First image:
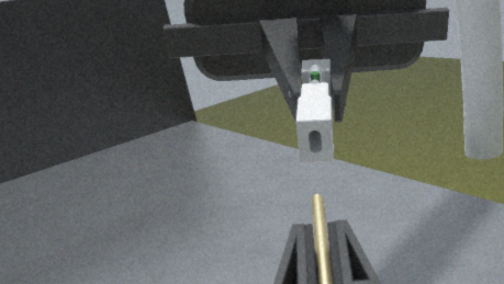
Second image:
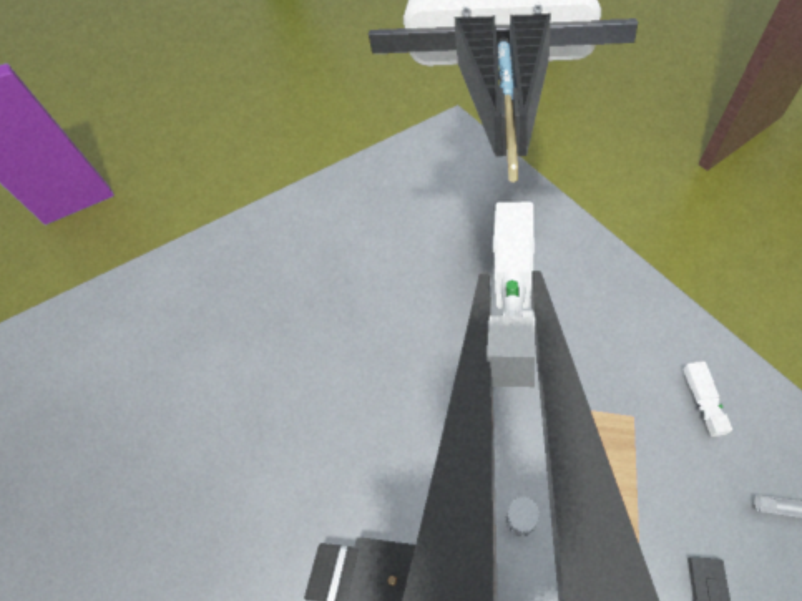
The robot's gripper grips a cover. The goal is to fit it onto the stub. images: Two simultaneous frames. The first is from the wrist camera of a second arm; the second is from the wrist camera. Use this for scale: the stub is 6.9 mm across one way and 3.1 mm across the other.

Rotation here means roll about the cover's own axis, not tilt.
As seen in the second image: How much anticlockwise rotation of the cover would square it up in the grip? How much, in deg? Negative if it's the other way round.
0
